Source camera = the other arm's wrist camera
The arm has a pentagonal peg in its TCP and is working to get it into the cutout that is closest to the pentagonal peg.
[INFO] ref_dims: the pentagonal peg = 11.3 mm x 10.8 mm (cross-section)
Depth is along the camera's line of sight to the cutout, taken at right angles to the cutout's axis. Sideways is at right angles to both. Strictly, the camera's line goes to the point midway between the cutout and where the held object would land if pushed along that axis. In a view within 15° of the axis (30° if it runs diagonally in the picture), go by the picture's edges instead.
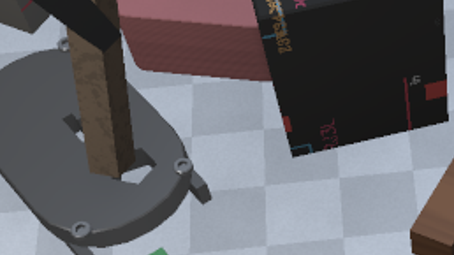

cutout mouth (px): (132, 166)
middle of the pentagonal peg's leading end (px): (110, 162)
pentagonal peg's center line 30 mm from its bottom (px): (96, 61)
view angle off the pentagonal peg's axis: 47 deg

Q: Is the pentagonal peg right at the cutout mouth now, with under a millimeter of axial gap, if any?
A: no
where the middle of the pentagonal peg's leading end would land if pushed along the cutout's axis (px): (116, 175)

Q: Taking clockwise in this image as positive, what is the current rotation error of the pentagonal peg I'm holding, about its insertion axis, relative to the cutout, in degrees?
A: -7°

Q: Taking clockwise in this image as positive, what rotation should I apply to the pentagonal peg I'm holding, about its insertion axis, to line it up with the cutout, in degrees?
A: +7°

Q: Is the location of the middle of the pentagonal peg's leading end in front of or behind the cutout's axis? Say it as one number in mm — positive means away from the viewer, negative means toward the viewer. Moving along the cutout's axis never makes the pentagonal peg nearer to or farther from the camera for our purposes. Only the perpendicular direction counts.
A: -1

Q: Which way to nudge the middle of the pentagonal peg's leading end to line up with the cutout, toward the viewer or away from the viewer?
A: away

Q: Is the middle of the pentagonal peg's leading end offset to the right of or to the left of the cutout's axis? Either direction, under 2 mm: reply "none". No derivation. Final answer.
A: left

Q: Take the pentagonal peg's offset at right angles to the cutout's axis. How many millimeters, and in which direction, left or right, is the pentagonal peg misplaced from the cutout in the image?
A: 4 mm, left

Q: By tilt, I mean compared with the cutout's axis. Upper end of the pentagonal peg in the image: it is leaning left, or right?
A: right
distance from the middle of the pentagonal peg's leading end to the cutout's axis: 5 mm
